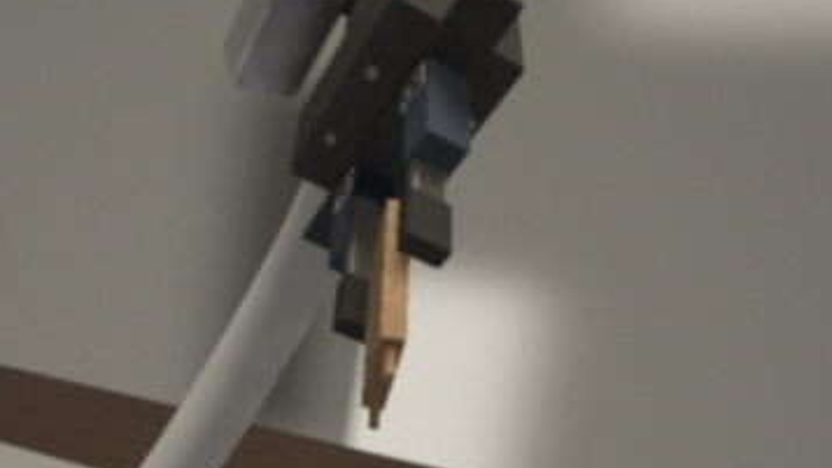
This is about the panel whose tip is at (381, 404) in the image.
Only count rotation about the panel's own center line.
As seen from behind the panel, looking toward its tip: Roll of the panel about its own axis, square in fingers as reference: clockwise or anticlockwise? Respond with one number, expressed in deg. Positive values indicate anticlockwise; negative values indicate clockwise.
-20

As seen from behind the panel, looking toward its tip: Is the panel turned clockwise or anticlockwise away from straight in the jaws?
Clockwise

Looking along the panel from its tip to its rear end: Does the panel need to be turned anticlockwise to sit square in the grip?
No

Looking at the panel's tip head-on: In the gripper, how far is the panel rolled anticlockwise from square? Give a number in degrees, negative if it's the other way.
20
